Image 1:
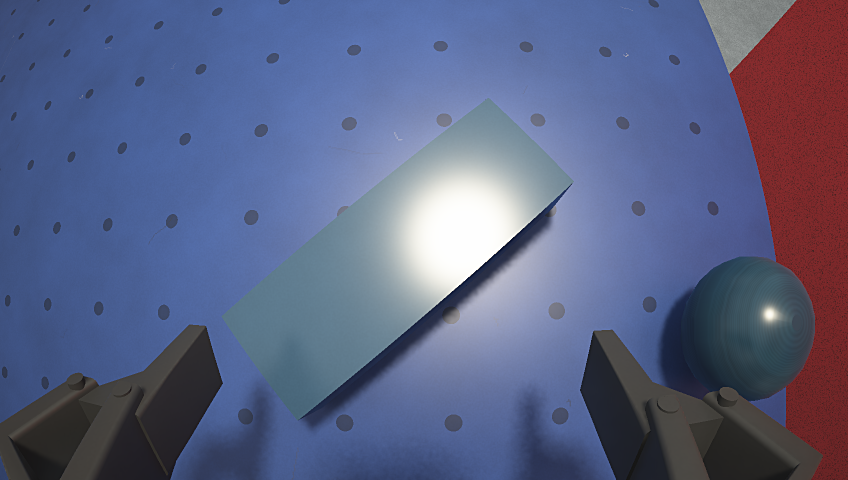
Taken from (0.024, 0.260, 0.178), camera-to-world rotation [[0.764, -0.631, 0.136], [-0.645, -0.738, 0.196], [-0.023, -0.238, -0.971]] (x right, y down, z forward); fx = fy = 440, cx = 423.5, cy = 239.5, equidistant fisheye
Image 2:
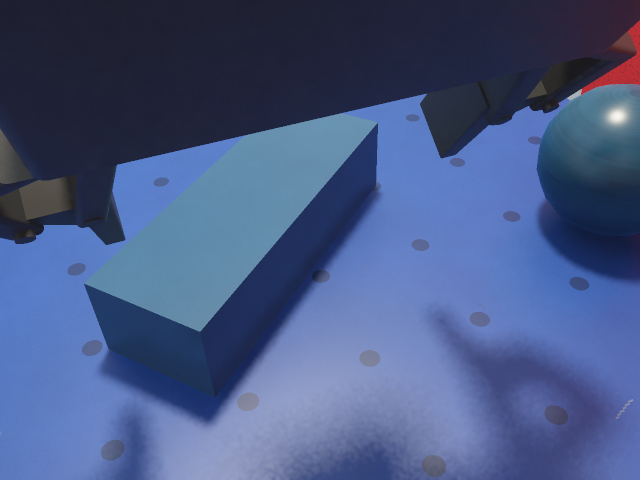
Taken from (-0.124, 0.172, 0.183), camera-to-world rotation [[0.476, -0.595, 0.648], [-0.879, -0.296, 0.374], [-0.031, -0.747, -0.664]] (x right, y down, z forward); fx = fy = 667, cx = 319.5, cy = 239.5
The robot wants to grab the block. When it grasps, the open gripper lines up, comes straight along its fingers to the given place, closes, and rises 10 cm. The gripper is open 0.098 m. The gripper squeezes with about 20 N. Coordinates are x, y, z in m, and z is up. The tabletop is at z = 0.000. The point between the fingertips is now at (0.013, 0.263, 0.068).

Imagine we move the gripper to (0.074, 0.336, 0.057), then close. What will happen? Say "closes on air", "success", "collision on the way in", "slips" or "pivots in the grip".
closes on air
